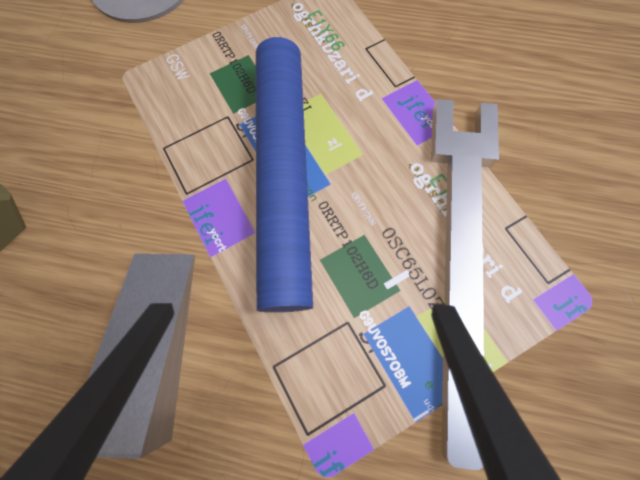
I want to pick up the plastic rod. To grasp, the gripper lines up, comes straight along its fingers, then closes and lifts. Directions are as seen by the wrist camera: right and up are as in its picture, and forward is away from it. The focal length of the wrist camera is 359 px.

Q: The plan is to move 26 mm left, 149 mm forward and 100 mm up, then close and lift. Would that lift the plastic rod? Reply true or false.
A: true
